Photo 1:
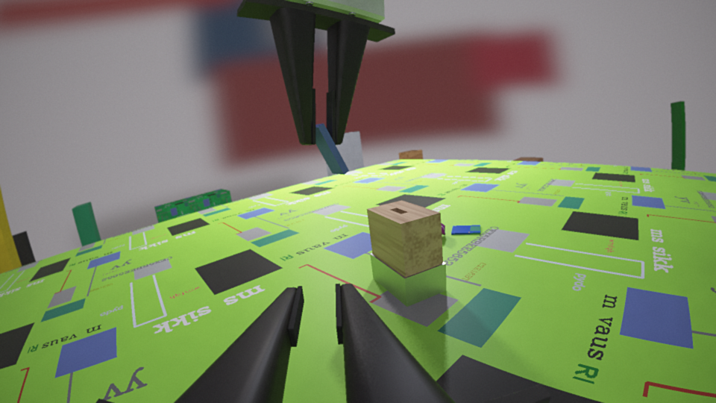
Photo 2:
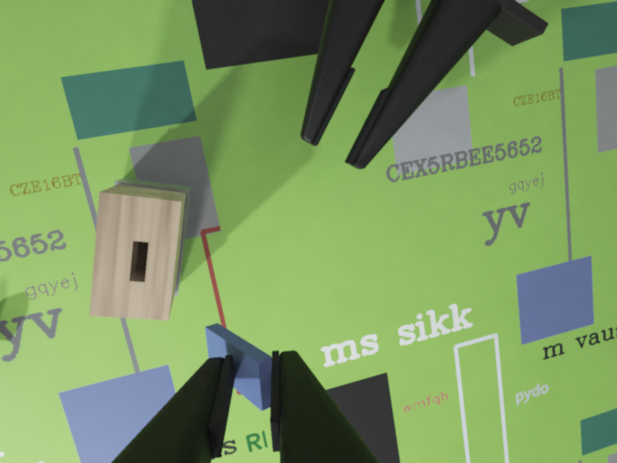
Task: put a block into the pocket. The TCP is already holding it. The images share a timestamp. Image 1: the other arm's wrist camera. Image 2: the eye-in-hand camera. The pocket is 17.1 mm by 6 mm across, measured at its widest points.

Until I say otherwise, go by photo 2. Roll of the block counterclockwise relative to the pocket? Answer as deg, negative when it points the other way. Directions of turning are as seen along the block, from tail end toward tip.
12.3
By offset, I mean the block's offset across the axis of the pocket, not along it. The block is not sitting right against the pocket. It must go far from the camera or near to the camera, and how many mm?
Near to the camera, by 17.5 mm.
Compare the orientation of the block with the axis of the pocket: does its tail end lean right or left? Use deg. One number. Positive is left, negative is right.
-22.0
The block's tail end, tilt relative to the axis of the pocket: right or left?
right
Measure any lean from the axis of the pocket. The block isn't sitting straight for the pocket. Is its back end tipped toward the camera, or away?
Toward
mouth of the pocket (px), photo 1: [398, 210]
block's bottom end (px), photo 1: [340, 172]
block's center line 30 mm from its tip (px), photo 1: [320, 136]
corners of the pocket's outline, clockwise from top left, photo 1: [389, 209], [396, 207], [408, 212], [401, 214]
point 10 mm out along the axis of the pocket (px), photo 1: [397, 197]
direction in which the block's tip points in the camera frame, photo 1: [0.43, 0.79, 0.44]
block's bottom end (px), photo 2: [213, 345]
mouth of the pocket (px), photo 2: [139, 261]
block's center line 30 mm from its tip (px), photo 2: [253, 374]
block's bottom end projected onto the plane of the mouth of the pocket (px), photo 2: [212, 314]
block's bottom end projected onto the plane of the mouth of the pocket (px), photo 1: [346, 215]
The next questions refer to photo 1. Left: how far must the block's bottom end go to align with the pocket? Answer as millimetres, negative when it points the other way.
-37.7
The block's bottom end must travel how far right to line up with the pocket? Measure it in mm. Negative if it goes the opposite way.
37.7
